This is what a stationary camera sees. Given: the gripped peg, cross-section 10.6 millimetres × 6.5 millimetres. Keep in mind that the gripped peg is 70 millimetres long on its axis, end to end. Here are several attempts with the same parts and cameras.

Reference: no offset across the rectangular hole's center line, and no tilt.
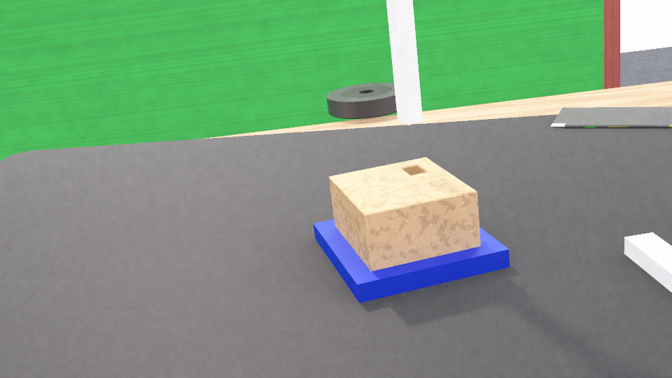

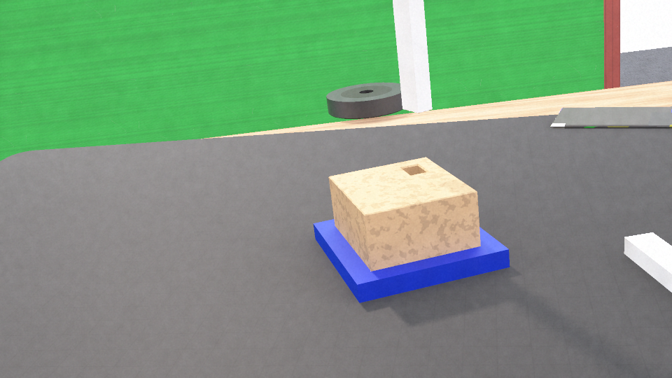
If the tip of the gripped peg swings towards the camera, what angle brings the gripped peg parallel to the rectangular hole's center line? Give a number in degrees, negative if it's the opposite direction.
0

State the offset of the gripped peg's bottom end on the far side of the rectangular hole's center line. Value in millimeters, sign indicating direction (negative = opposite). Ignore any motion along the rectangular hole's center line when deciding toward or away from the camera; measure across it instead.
1

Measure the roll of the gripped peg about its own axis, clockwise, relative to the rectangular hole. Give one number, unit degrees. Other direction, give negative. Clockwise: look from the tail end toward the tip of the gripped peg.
-14
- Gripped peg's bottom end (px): [417, 109]
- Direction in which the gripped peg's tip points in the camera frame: [0.12, 0.94, 0.33]

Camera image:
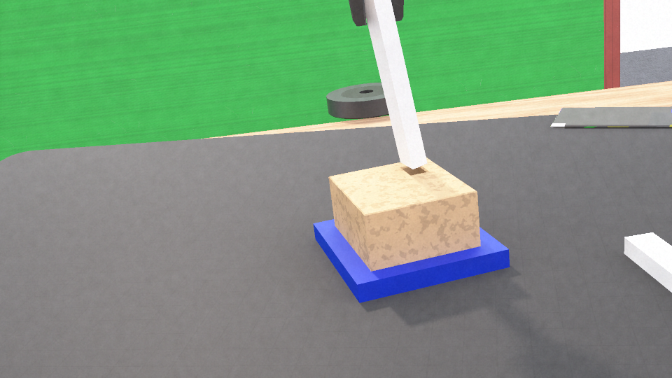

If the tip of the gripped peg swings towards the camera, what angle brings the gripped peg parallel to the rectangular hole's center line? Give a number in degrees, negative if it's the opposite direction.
5

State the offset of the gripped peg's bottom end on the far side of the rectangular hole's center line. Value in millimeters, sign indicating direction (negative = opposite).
0

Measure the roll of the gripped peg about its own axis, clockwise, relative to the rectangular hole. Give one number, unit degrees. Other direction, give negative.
-7
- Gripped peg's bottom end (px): [413, 163]
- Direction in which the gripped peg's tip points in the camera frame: [0.25, 0.89, 0.39]

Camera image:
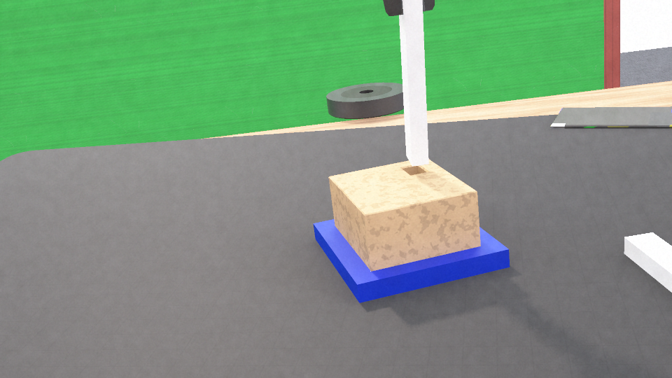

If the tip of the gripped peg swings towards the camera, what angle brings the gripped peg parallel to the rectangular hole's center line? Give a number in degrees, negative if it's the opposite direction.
6

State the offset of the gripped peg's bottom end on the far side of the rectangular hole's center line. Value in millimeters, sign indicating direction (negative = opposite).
-4

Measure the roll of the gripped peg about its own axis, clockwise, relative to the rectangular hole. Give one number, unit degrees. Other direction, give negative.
9
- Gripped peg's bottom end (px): [417, 160]
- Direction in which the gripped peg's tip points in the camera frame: [0.09, 0.90, 0.43]
